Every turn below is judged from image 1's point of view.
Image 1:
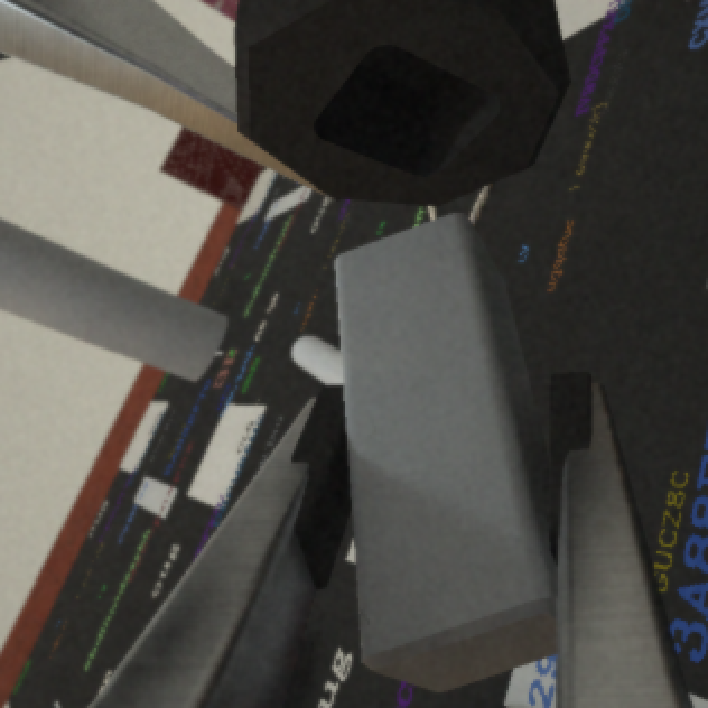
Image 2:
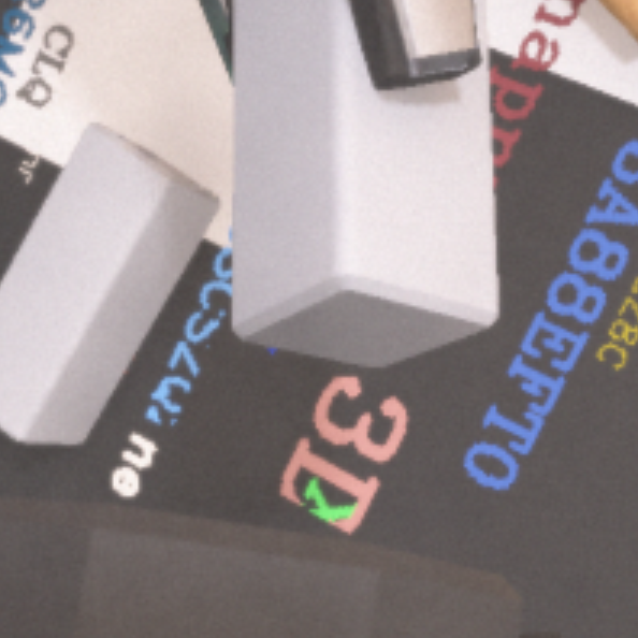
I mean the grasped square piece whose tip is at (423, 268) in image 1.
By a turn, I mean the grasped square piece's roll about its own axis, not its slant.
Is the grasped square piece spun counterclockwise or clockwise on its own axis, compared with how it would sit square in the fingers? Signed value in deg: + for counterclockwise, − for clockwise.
11
